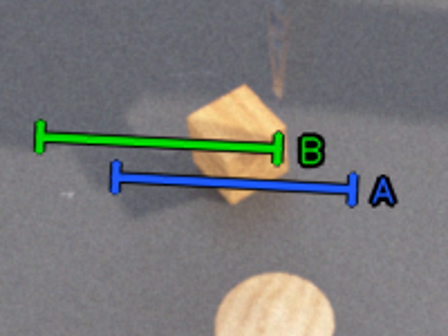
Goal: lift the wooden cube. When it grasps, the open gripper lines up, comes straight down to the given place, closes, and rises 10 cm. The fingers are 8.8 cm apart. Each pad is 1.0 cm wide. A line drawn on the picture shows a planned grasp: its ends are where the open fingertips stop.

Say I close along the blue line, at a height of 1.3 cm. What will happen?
It slips out as the fingers close.
